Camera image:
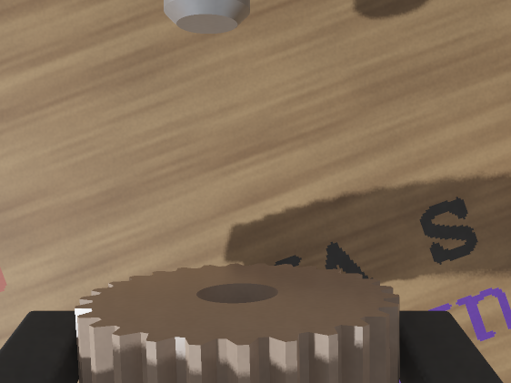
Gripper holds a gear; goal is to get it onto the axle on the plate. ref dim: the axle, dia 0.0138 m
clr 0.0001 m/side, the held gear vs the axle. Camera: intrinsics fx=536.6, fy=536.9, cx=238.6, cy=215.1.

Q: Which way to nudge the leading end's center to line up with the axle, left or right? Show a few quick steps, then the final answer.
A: Leading end at (237, 292), axle at (207, 24)
Gap along the axis ≈ 43.8 mm
Pushed straight on, it lands at (237, 32)
Its miss has a component of 30.3 px right
Scale that way ≈ 6.1 px/mm
Offset = 30.3 / 6.1 = 5.0 mm
Final answer: left

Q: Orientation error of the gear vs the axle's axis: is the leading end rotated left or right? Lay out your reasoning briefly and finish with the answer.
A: Leading end at (237, 292)
10 mm back along its center line: (239, 349)
If it were straight, that would be at (237, 350)
The difference has a component of 1.8 px right
At about 5.82 px/mm, that's 1.8 / 5.82 = 0.3 mm
Its tail end leans asin(0.3 / 10) = 2° that way, so its leading end points left
Final answer: left

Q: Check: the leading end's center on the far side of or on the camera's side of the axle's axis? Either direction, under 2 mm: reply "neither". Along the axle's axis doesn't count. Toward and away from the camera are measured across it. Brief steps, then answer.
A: Leading end at (237, 292), axle at (207, 24)
Gap along the axis ≈ 43.8 mm
Pushed straight on, it lands at (237, 32)
Its miss has a component of 8.0 px away from the camera
Scale that way ≈ 1.92 px/mm
Offset = 8.0 / 1.92 = 4.2 mm
Final answer: far side

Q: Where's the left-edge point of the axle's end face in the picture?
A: (176, 24)

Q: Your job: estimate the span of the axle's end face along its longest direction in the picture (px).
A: 61 px

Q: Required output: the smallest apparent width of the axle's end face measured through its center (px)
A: 20 px

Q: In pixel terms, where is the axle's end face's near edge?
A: (206, 14)

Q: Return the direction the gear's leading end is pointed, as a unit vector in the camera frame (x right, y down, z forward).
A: [-0.03, -0.99, -0.10]
